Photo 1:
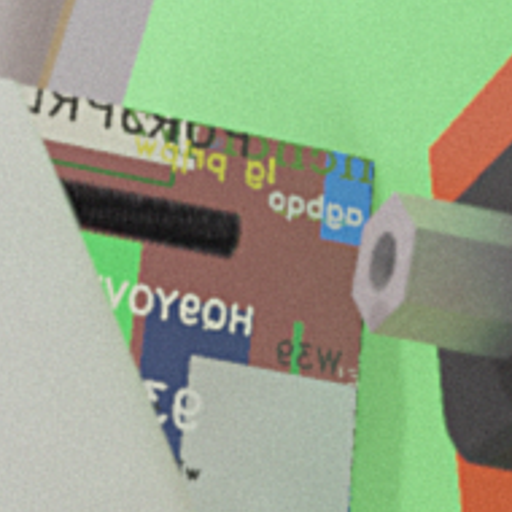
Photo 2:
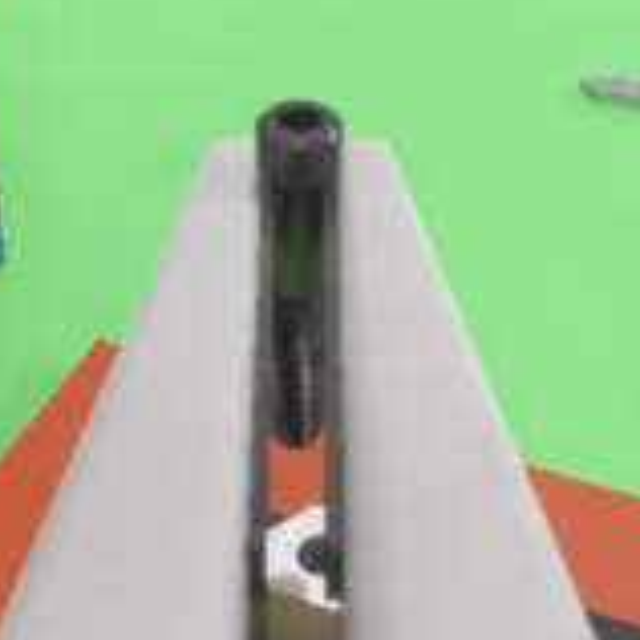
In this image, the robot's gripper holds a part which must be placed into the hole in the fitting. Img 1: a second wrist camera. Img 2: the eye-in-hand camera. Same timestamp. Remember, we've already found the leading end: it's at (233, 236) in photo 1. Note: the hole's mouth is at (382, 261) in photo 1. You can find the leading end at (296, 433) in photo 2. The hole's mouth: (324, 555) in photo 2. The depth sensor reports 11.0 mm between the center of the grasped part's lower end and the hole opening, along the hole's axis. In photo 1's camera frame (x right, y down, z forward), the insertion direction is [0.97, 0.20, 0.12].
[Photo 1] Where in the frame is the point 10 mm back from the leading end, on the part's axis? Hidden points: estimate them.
(112, 211)
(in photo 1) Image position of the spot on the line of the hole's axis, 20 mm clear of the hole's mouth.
(136, 211)
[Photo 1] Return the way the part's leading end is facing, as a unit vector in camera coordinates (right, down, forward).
[0.97, 0.20, 0.12]
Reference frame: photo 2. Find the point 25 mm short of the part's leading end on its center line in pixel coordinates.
(299, 174)
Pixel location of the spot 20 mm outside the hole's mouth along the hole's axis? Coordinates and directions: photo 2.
(328, 370)
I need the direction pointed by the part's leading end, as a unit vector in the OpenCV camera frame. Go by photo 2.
[0.00, 0.84, 0.55]
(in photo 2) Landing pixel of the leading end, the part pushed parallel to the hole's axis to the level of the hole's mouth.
(296, 530)
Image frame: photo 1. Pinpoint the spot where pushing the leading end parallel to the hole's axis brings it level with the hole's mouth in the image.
(363, 263)
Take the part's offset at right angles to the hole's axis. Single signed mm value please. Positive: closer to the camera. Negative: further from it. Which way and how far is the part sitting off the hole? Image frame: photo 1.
-3.6
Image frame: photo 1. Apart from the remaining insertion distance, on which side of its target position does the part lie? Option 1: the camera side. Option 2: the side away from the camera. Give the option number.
2
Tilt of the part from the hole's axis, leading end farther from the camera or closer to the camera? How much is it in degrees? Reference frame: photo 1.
0°
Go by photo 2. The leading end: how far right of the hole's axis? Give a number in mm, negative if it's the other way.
-2.4
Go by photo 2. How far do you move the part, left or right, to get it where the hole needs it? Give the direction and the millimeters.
2.4 mm right
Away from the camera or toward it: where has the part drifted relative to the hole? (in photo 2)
Away from it
